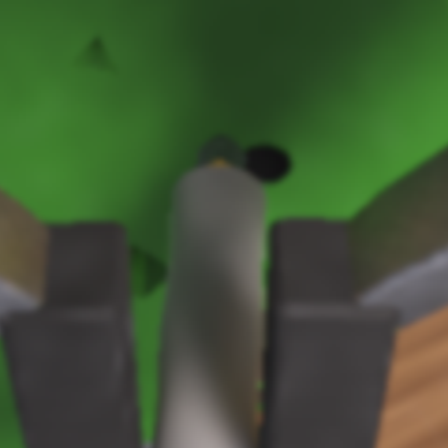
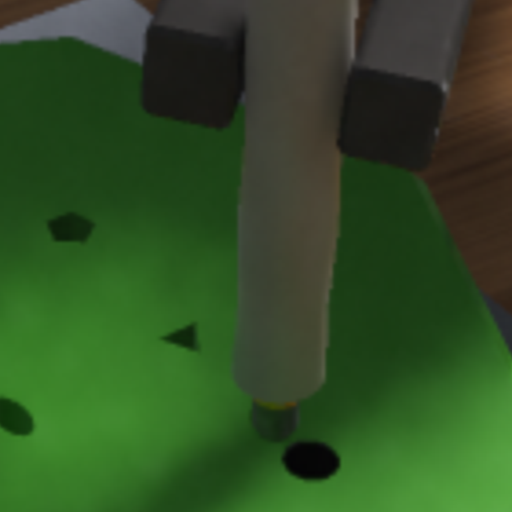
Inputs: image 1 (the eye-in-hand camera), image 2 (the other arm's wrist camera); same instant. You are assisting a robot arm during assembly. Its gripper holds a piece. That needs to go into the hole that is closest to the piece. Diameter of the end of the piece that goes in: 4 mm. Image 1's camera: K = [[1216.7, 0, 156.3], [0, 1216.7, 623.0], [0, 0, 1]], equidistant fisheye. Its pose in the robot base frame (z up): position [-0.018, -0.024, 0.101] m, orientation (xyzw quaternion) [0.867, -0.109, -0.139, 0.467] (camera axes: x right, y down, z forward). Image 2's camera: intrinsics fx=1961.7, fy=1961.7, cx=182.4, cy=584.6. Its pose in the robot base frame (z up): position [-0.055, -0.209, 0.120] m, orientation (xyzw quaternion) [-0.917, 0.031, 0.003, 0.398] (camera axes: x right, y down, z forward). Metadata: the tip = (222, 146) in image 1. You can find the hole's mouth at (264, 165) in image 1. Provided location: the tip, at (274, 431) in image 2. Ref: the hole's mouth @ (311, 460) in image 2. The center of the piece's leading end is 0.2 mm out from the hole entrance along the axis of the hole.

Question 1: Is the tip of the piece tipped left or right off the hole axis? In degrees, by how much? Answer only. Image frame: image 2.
2° right
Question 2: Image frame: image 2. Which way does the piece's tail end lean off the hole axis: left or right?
Left
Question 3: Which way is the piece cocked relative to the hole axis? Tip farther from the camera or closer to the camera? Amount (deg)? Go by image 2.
0°
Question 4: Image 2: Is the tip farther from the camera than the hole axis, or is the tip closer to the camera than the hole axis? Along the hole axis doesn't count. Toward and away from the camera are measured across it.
Farther
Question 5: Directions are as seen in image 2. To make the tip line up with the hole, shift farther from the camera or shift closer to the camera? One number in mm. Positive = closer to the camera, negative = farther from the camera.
2.6
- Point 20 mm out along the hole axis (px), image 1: (269, 338)
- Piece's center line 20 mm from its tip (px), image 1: (212, 320)
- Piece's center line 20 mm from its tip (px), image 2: (286, 244)
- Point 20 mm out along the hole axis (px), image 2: (336, 274)
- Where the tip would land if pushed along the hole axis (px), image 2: (274, 433)
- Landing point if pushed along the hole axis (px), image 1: (222, 144)
